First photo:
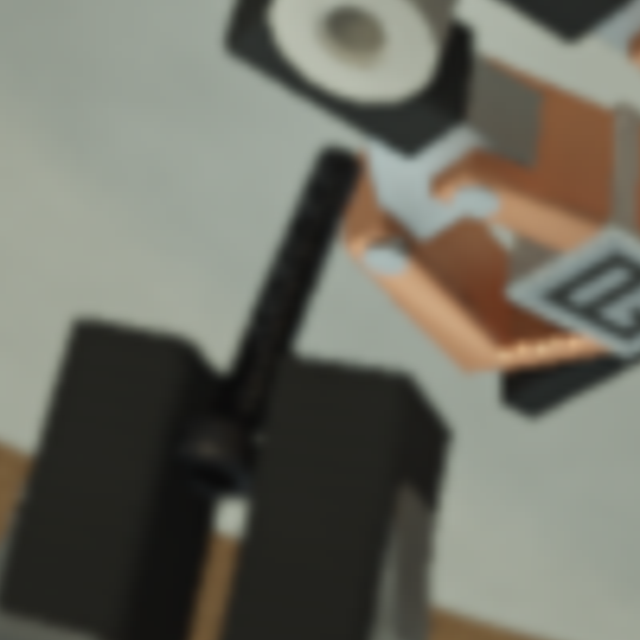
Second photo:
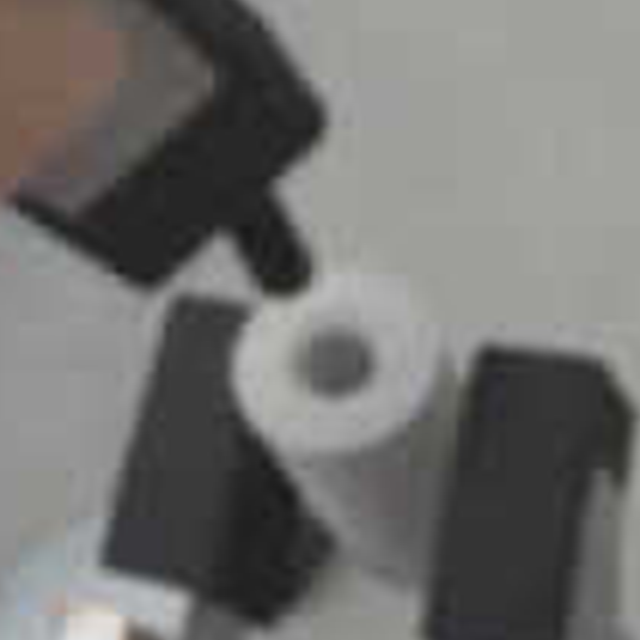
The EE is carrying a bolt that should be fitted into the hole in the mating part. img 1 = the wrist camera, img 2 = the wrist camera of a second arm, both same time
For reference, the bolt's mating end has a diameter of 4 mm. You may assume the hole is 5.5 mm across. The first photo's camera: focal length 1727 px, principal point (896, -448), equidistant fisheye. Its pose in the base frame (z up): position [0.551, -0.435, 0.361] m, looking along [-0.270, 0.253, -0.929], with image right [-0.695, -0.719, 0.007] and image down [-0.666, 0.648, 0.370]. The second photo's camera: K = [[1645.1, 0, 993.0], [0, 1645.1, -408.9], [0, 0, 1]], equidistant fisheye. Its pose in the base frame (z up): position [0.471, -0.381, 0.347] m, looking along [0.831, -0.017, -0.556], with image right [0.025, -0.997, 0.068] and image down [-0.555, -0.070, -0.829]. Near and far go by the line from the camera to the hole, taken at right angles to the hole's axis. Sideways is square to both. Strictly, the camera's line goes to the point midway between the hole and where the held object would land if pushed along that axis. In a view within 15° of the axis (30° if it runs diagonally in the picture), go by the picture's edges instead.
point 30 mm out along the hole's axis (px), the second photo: (171, 59)
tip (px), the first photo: (341, 160)
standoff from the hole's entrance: 14 mm
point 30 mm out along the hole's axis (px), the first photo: (231, 305)
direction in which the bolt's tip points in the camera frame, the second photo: [0.00, 0.83, 0.56]
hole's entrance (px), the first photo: (352, 36)
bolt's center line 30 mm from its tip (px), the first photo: (217, 472)
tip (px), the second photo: (285, 275)

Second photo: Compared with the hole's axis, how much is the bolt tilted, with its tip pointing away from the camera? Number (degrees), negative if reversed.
1
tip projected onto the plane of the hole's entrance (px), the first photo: (391, 42)

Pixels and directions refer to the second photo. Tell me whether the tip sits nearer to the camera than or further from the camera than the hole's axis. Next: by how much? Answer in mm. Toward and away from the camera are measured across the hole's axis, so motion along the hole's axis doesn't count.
nearer, 3 mm
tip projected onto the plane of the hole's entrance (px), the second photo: (356, 395)
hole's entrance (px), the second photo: (334, 357)
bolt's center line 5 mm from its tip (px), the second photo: (258, 226)

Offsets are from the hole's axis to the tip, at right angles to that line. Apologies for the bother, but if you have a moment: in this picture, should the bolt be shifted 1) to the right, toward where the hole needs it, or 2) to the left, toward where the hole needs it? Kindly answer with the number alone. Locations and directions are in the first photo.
2

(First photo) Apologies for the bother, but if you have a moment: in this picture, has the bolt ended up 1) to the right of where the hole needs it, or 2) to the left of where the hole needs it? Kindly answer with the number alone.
1
